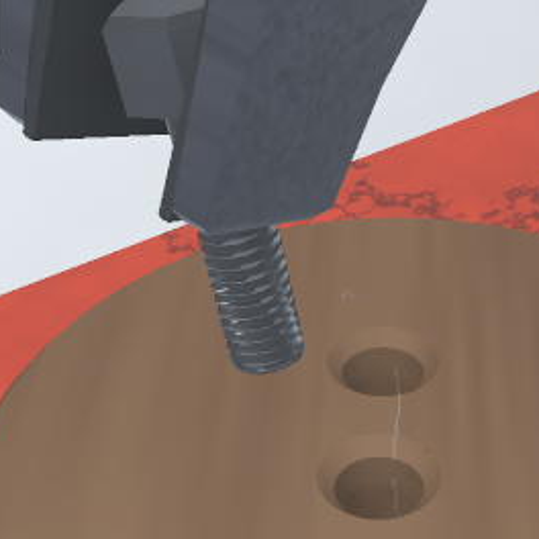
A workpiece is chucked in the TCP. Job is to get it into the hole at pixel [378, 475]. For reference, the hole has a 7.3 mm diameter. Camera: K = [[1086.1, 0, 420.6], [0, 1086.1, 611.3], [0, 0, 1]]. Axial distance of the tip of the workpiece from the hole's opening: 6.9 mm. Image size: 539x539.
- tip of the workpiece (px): (268, 356)
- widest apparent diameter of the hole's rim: 91 px
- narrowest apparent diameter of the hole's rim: 62 px
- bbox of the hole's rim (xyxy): [333, 445, 424, 507]
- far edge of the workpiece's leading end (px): (269, 339)
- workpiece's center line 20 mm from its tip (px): (201, 86)
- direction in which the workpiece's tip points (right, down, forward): [0.13, 0.74, 0.66]
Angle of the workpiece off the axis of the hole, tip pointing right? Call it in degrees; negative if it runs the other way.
8
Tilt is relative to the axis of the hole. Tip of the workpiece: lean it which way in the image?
Left
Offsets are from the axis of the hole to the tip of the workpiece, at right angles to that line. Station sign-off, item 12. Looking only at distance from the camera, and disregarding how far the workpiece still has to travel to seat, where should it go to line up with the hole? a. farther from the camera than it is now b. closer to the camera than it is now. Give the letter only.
b
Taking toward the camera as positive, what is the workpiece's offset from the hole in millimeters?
-6.7 mm
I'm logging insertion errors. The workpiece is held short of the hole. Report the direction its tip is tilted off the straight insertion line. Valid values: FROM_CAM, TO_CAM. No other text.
TO_CAM
